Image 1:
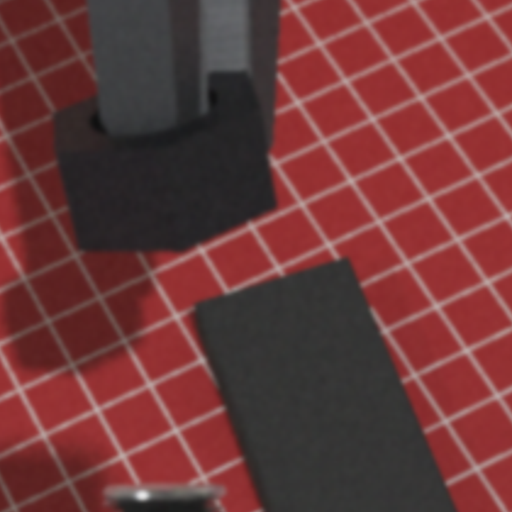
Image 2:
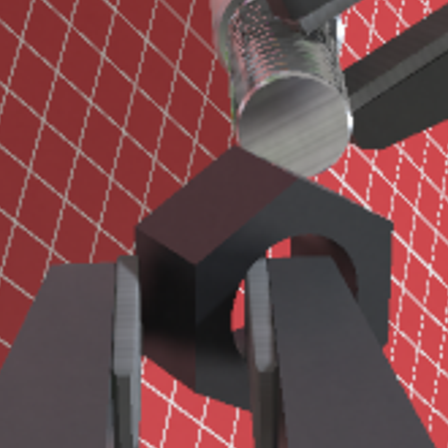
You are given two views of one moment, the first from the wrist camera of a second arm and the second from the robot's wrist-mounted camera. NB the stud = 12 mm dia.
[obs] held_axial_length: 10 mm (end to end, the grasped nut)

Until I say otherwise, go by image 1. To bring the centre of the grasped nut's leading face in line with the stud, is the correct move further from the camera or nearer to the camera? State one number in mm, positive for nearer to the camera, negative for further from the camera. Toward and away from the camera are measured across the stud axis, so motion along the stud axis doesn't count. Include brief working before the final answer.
Image 1: leading end at [174, 209], stud at [164, 486]
Image 2: leading end at [230, 265], stud at [293, 128]
Let g be the gap along the axis, d the offset away from image 1's camera, and s the offset to the right in image 1
s ≈ 1.3 mm
In image 1 it looks 26.8 mm out along the axis: 1.0 g + 0.05 d = 26.8
In image 2 it looks -7.3 mm across the axis (right is positive): -0.95 d - 0.31 s = -7.3
Solving: g = 26.4 mm, d = 7.3 mm
=> 7.3

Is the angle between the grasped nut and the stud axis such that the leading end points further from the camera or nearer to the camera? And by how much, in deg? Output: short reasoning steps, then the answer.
If it were straight, the grasped nut would be seen about 96° from end-on
It's seen about 68° from end-on
Its back end leans 96 - 68 = 28° nearer to the camera, so its leading end points further from the camera
=> Further, 28°

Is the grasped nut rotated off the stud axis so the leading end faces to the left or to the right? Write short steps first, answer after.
Leading end at [174, 209]
10 mm back along its center line: [153, 111]
If it were straight, that would be at [173, 105]
The difference has a component of 19.4 px to the left
At about 10.51 px/mm, that's 19.4 / 10.51 = 1.8 mm
Its back end leans asin(1.8 / 10) = 10° that way, so its leading end points to the right
=> Right
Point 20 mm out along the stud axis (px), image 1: [161, 271]
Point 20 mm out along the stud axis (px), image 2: [307, 211]
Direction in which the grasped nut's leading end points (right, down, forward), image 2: [-0.55, -0.30, 0.78]
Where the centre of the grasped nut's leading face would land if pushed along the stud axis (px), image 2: [222, 149]
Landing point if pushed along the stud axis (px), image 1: [177, 482]
